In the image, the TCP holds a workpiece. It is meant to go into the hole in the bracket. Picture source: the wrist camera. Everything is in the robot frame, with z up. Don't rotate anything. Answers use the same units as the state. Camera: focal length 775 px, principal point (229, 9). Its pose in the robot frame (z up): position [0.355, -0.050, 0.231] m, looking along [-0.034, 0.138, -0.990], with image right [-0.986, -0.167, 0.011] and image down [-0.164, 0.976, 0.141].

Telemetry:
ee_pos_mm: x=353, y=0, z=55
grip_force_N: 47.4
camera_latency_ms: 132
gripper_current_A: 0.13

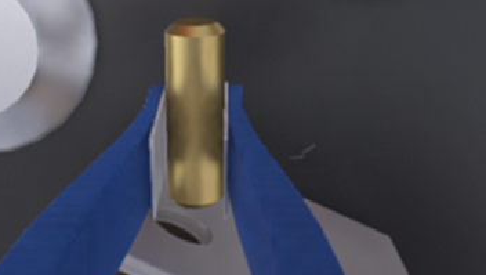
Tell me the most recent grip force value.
47.4 N
